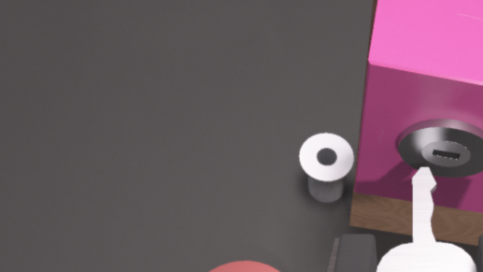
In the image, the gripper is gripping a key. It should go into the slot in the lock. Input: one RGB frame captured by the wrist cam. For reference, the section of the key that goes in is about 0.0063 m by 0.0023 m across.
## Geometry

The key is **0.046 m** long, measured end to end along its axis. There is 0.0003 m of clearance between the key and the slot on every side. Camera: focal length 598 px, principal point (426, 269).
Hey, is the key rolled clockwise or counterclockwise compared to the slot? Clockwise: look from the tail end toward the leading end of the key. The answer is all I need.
counterclockwise
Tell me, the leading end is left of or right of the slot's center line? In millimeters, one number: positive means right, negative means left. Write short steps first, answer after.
Leading end at (424, 169), slot at (446, 154)
Gap along the axis ≈ 1.9 mm
Pushed straight in, it lands at (425, 162)
Its miss has a component of 19.5 px left
Scale that way ≈ 3.9 px/mm
Offset = 19.5 / 3.9 = 5.0 mm
Final answer: -5.0
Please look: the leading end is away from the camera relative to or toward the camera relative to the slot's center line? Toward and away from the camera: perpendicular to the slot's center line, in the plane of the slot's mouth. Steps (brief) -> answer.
Leading end at (424, 169), slot at (446, 154)
Gap along the axis ≈ 1.9 mm
Pushed straight in, it lands at (425, 162)
Its miss has a component of 10.8 px away from the camera
Scale that way ≈ 1.97 px/mm
Offset = 10.8 / 1.97 = 5.5 mm
Final answer: away
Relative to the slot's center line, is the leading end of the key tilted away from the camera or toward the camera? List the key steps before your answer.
Leading end at (424, 169)
20 mm back along its center line: (426, 240)
If it were straight, that would be at (416, 240)
The difference has a component of 1.0 px toward the camera
At about 1.51 px/mm, that's 1.0 / 1.51 = 0.7 mm
Its tail end leans asin(0.7 / 20) = 2° that way, so its leading end points away from the camera
Final answer: away
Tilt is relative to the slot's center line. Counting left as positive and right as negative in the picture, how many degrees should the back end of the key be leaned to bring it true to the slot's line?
7°
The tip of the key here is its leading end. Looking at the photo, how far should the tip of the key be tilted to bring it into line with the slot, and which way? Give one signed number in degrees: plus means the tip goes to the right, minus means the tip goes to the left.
7°
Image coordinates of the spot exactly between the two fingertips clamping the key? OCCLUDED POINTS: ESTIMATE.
(426, 268)
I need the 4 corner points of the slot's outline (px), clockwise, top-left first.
(433, 149), (460, 153), (458, 159), (431, 154)
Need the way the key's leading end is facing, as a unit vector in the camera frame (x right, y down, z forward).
[-0.02, -0.93, 0.36]
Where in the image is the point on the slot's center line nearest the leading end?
(445, 161)
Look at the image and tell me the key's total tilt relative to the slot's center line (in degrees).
7
